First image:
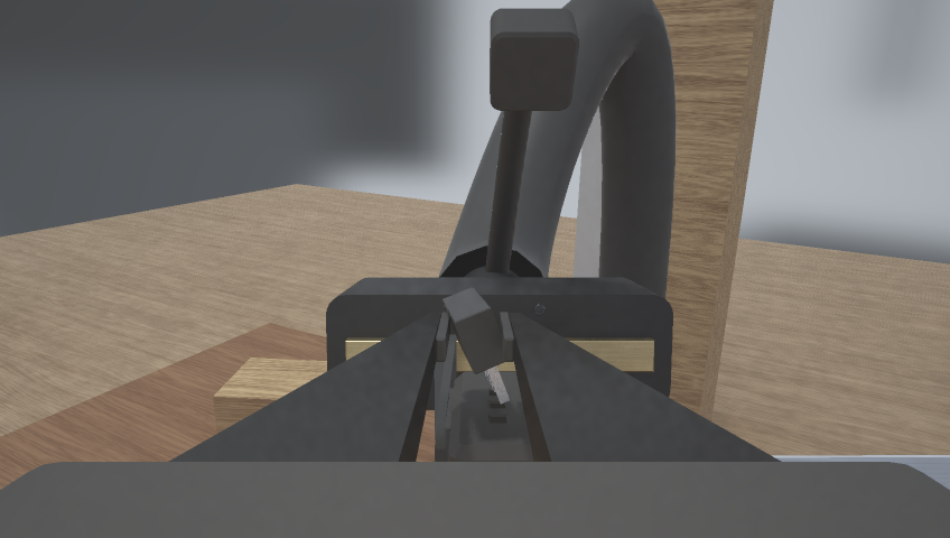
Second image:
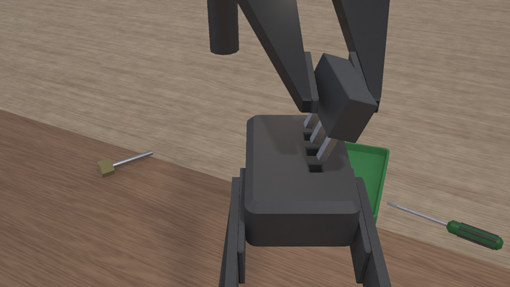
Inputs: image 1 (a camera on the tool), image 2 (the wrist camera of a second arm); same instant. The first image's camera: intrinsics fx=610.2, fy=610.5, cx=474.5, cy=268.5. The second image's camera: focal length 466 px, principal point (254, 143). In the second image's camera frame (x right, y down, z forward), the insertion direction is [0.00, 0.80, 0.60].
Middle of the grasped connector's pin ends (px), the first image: (497, 388)
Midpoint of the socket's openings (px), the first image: (497, 404)
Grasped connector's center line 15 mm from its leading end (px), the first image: (477, 335)
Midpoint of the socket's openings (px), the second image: (313, 151)
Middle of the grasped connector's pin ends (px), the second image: (314, 141)
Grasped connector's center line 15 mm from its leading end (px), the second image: (335, 102)
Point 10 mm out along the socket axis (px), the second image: (315, 125)
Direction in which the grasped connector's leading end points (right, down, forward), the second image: [-0.35, 0.76, 0.55]
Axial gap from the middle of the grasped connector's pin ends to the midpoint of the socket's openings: 4 mm
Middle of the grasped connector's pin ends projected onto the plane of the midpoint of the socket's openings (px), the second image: (313, 152)
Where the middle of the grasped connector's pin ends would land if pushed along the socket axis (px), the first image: (497, 403)

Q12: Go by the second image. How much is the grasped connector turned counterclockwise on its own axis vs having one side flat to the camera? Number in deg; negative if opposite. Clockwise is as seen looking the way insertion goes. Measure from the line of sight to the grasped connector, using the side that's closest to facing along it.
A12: 31

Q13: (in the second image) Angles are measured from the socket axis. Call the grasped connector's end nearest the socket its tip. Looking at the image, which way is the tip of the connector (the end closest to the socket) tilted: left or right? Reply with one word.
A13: left

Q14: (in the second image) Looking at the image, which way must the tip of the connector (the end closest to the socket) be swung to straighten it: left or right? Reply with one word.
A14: right

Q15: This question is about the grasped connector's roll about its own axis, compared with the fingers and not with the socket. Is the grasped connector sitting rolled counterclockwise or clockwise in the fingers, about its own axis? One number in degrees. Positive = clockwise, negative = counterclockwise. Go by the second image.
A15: -10

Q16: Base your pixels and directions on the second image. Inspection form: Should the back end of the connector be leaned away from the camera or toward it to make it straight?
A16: The back end should be leaned 4° toward the camera.

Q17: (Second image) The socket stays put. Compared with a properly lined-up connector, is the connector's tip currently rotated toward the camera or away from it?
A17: The tip is rotated 4° toward the camera.

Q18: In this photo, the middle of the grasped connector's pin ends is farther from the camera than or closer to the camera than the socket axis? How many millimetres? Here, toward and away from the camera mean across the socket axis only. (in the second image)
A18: 0 mm

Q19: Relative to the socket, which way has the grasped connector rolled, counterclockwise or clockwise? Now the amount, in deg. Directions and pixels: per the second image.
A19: 10° counterclockwise

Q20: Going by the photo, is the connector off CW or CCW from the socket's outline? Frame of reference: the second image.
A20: It's off 10° CCW.

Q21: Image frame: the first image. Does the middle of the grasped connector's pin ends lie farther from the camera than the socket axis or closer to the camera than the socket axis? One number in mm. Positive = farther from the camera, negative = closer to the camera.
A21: 0
